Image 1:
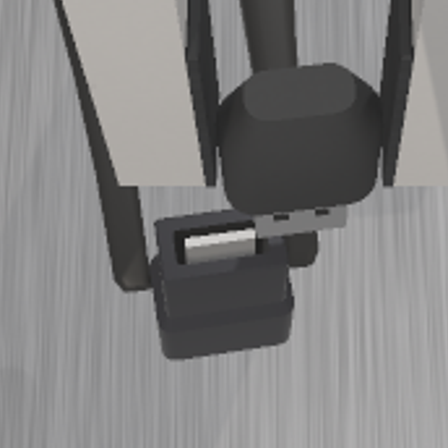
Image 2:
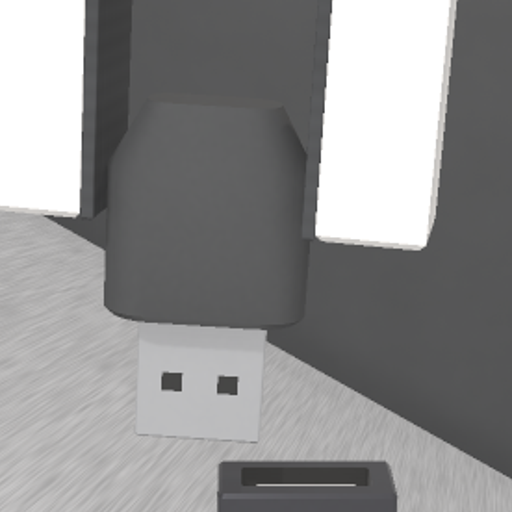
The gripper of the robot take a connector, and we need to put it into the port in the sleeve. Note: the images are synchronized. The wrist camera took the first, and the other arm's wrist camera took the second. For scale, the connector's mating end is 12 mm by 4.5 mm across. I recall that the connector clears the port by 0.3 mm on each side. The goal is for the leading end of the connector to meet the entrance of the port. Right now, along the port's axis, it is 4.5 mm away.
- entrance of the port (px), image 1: [221, 241]
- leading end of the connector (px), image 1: [299, 218]
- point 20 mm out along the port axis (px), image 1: [220, 171]
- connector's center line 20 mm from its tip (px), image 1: [299, 144]
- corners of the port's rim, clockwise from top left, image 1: [171, 231], [264, 218], [270, 252], [177, 265]
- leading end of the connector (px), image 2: [198, 432]
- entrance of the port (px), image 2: [305, 476]
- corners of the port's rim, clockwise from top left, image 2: [240, 467], [368, 467], [372, 486], [241, 486]
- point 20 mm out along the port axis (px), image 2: [309, 277]
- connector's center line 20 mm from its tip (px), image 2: [208, 229]
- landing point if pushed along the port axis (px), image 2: [198, 475]
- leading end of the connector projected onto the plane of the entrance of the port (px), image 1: [297, 232]

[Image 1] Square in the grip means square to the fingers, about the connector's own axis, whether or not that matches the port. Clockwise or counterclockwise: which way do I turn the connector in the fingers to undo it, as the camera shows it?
clockwise

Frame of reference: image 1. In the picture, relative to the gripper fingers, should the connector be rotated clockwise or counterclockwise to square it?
It should be rotated clockwise.

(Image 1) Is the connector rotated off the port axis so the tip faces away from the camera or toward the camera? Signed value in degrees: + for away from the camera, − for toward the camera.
1

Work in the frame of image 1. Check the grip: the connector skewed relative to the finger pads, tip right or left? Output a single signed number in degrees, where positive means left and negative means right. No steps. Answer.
0

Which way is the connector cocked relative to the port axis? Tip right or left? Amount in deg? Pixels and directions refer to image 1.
3° right

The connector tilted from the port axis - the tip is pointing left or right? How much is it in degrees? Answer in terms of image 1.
3° right

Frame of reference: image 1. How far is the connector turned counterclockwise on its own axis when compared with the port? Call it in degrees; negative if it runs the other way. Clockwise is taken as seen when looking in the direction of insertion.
-2

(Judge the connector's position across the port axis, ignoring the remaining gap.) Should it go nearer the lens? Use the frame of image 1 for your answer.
Yes

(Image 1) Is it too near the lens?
No

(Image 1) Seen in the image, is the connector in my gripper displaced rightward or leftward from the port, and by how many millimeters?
Rightward, 10.3 mm

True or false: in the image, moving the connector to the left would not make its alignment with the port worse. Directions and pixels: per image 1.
True

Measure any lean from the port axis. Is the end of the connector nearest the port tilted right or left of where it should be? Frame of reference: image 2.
left

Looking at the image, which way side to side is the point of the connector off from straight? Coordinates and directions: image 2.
Left
